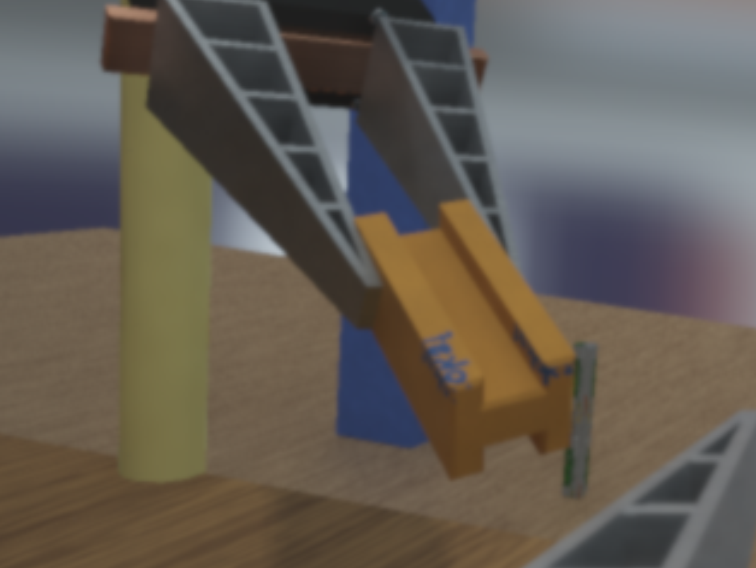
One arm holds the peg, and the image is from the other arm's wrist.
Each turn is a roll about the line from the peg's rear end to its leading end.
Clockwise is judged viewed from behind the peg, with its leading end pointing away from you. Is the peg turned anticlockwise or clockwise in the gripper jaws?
clockwise
